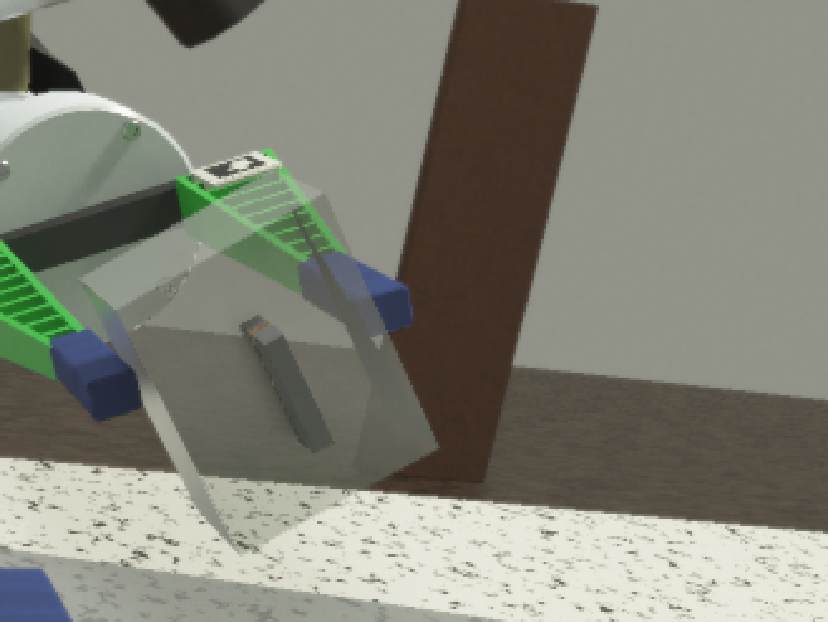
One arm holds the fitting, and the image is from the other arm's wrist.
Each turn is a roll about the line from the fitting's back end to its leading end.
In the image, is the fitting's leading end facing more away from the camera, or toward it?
toward
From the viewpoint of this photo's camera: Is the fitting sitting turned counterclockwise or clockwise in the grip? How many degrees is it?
counterclockwise, 13.0 degrees
